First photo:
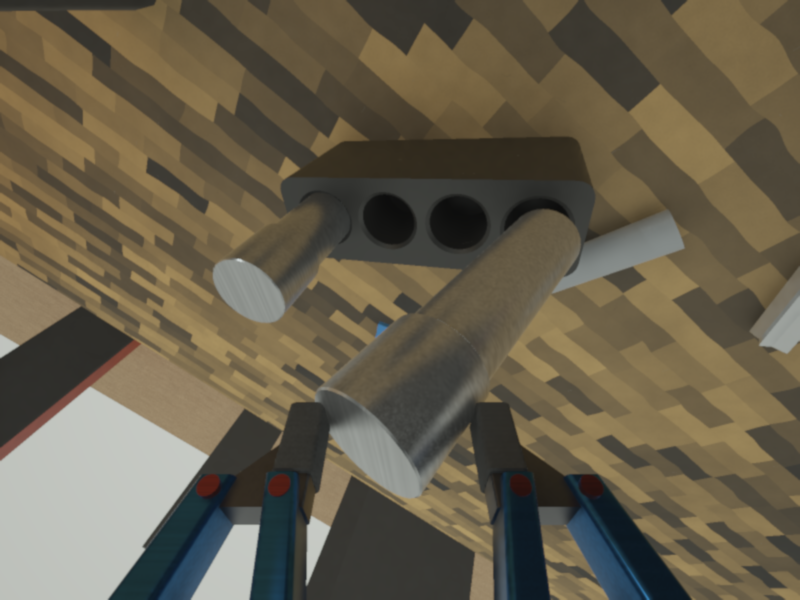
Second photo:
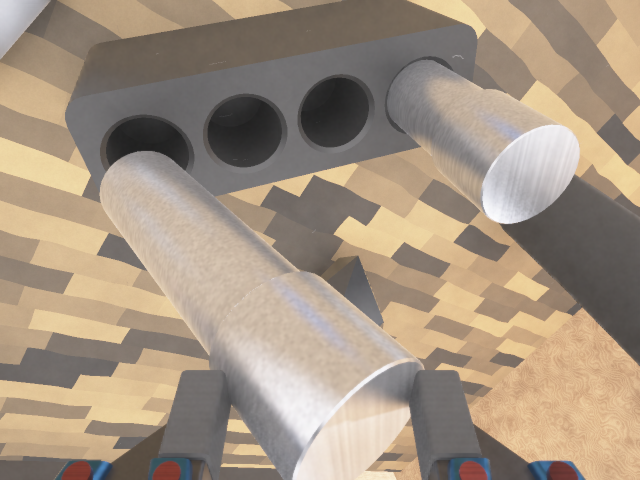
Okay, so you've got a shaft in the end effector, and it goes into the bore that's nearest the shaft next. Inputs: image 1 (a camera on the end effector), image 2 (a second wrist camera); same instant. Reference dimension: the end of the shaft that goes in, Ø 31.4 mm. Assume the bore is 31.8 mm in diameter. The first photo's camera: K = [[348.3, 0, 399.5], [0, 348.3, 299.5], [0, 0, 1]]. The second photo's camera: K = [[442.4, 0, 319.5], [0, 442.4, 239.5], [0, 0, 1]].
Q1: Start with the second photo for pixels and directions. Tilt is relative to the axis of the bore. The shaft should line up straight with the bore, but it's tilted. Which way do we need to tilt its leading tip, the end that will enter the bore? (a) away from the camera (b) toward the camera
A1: b

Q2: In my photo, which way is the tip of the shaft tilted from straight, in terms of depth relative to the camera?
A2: Away from the camera

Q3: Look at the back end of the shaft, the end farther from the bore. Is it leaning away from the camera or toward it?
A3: Toward it

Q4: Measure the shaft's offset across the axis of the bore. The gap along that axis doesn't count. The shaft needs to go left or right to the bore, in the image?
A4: Right

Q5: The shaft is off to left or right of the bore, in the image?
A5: Left

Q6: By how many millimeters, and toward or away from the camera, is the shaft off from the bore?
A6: 4.7 mm away from the camera.

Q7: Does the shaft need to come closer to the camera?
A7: Yes.

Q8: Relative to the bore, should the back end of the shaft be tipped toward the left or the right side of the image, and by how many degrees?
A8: Toward the left side, 20 degrees

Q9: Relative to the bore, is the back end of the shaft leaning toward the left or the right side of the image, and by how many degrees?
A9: Toward the right side, 20 degrees
